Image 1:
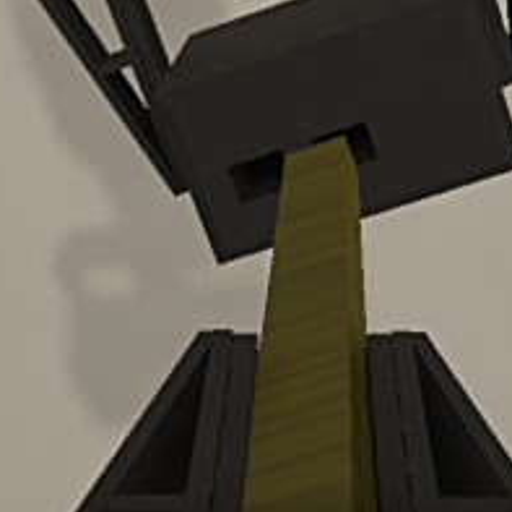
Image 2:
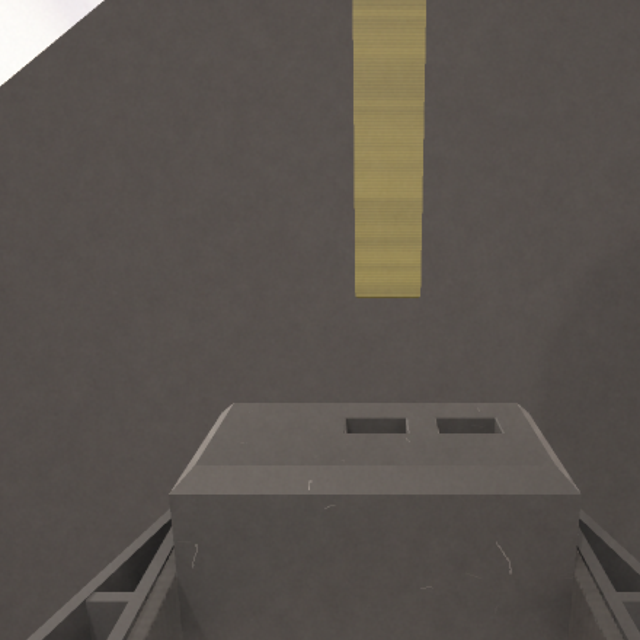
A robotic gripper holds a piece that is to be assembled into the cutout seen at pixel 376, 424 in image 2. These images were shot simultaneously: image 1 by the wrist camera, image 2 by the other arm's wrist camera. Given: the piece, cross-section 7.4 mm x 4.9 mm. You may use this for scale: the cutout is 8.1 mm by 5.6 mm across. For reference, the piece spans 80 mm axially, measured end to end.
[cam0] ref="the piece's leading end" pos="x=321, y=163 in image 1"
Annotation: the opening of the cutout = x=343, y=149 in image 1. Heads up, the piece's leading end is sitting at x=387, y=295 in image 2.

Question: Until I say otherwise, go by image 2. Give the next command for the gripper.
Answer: Move the piece 1.3 mm to the left and 4.7 mm away from the viewer. Then slide it straight in.
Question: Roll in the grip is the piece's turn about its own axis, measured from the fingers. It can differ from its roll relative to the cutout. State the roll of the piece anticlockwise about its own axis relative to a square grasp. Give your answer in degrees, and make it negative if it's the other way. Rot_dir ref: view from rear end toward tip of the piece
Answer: 20
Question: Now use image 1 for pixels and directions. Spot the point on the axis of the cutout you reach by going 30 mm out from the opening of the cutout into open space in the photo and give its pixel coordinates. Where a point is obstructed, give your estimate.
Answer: x=345, y=230
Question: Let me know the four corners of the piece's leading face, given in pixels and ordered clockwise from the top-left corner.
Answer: x=286, y=154, x=344, y=134, x=357, y=171, x=300, y=191
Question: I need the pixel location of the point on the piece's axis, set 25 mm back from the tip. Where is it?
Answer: x=319, y=240
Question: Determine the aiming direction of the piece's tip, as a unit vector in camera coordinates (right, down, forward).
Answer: [0.03, -0.25, 0.97]
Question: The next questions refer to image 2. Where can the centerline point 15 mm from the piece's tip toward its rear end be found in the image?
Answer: x=387, y=161
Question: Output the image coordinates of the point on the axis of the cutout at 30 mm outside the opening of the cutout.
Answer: x=376, y=190
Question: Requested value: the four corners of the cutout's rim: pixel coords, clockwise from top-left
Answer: x=346, y=417, x=406, y=417, x=408, y=432, x=344, y=432
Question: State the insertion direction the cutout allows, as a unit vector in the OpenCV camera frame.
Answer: [0.00, 0.96, 0.28]
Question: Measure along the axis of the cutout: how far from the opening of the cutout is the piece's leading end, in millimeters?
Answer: 18.2 mm
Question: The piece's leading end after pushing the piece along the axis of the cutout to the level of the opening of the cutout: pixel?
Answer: x=386, y=438
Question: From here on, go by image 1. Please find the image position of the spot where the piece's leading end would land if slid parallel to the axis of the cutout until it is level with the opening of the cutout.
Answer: x=323, y=121
